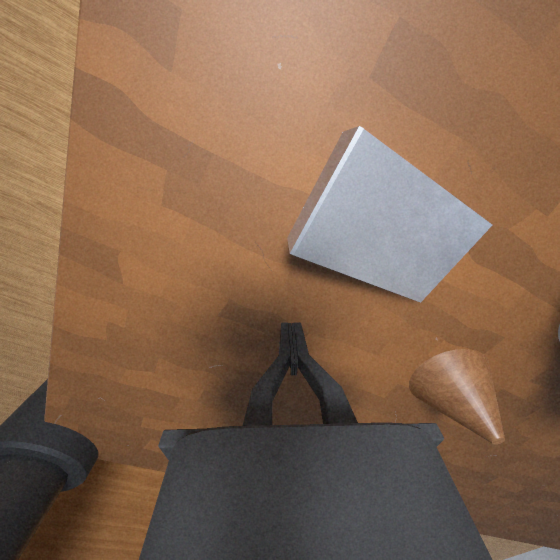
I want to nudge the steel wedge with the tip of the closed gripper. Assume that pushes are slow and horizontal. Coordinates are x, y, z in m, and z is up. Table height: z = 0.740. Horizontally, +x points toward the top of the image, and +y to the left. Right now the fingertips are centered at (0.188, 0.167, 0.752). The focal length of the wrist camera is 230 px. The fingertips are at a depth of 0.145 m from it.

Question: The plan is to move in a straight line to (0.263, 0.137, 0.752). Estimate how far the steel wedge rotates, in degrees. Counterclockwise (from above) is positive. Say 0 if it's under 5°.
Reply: -27
